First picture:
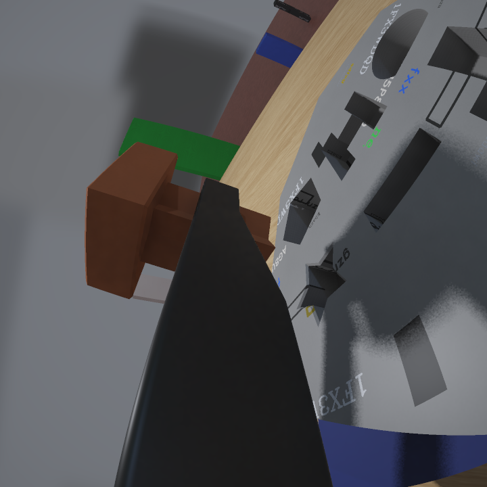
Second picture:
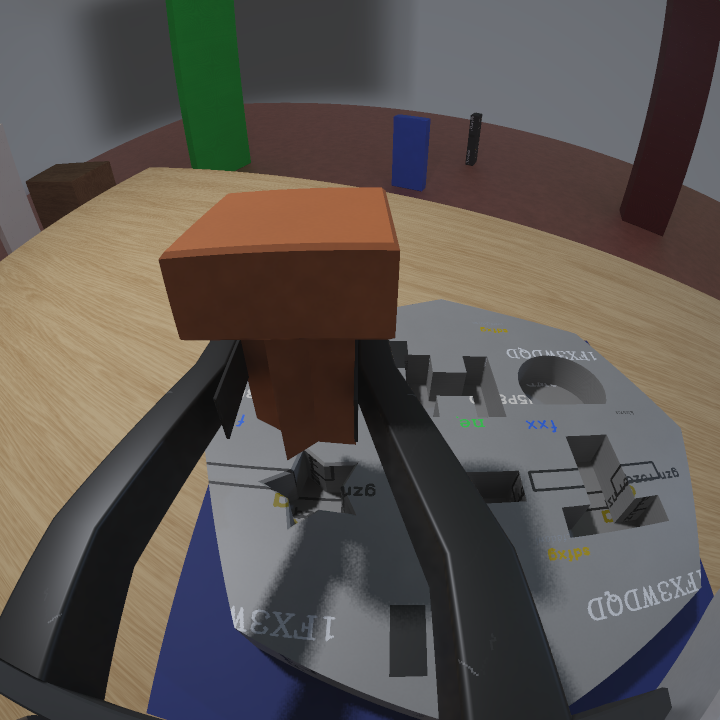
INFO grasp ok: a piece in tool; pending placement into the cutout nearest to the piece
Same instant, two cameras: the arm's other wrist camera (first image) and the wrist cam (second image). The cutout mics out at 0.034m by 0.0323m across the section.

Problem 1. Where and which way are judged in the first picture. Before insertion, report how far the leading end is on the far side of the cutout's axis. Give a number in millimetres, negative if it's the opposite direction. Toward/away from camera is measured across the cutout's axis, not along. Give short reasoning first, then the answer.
The first picture: leading end at (258, 256), cutout at (318, 284)
The second picture: leading end at (310, 419), cutout at (312, 485)
Let g be the gap along the axis, d the offset away from the first picture's camera, and s the offset downward in the first picture
s ≈ -3.9 mm
In the first picture it looks 26.4 mm out along the axis: 0.86 g + 0.52 d + 0.01 s = 26.4
In the second picture it looks 2.6 mm across the axis (right is positive): -0.45 d - 0.89 s = 2.6
Solving: g = 29.6 mm, d = 1.9 mm
So: 1.9
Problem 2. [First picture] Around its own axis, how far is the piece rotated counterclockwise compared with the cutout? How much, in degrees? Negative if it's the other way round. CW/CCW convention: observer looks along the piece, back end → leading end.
2
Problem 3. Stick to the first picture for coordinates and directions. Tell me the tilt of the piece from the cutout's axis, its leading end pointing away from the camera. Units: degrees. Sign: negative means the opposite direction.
0
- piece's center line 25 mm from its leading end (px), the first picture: (199, 238)
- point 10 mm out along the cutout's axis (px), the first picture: (299, 278)
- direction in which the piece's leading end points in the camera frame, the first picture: [0.93, 0.29, 0.23]
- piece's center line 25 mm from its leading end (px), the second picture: (303, 353)
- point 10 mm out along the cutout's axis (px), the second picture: (309, 468)
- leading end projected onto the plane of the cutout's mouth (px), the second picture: (318, 476)
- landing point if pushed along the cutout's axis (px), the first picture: (319, 275)
